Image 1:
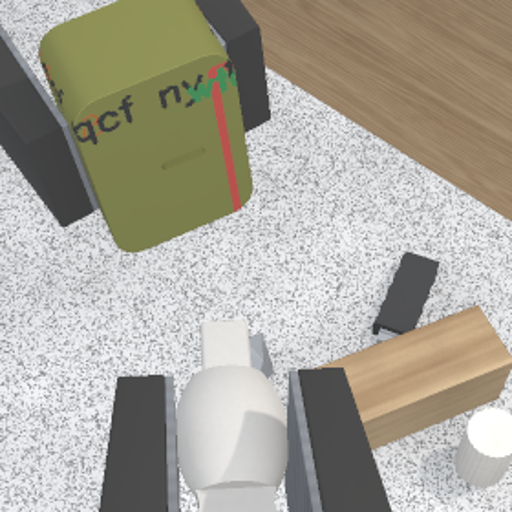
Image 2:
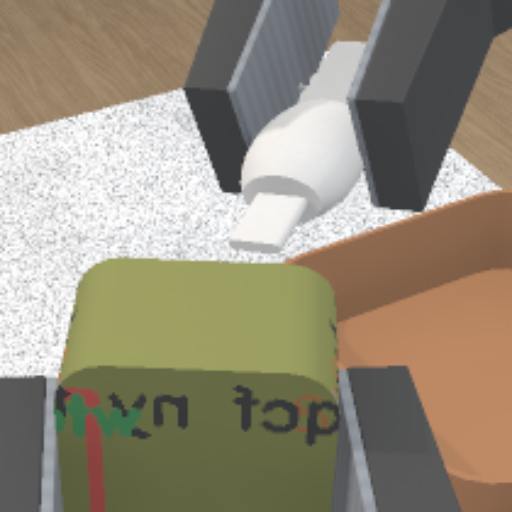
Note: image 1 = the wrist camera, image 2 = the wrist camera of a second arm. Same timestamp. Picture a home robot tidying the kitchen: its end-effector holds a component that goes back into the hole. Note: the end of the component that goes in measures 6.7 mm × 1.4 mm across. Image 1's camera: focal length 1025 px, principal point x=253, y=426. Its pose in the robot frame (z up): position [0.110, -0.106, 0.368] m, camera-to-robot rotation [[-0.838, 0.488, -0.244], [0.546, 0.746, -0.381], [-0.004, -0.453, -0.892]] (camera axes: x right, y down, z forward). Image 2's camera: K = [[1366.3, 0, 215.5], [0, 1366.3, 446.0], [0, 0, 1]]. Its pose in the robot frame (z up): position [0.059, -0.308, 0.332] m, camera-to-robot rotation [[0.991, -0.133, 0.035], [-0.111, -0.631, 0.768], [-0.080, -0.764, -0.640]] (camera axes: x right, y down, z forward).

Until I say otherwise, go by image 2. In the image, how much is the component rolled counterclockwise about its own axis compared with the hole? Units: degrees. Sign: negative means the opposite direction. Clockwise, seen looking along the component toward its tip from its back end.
-9
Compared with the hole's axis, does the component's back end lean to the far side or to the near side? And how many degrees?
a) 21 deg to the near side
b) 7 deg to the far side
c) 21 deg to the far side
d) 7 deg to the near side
d
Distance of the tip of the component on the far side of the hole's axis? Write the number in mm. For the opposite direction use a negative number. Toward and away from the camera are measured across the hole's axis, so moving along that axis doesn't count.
0
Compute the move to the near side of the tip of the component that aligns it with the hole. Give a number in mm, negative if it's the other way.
0
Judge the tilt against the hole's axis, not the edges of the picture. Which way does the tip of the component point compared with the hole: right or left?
Left
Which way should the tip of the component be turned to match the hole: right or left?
Right
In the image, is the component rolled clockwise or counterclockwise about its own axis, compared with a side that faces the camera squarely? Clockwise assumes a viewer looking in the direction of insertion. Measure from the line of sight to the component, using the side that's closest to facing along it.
Clockwise
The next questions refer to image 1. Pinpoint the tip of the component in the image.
x=223, y=323
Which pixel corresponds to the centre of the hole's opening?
x=183, y=158
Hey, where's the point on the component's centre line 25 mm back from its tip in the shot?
x=234, y=481
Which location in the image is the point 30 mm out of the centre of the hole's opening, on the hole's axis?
x=264, y=308
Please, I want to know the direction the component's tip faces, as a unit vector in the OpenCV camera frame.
[-0.07, -0.84, 0.53]
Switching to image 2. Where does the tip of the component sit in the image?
x=253, y=246
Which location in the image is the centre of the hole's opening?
x=185, y=406
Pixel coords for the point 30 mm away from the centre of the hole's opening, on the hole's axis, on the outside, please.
x=201, y=240
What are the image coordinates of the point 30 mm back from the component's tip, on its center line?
x=335, y=109
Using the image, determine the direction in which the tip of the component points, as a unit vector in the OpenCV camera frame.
[-0.37, 0.68, -0.63]
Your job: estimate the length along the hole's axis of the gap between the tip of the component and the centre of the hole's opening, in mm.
30 mm
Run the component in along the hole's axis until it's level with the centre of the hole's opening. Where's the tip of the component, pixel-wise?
x=245, y=411
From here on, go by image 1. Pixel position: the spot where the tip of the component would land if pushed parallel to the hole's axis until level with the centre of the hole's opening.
x=147, y=175
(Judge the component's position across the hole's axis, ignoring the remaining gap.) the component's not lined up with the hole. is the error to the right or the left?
to the left
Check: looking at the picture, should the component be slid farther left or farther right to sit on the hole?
Farther right
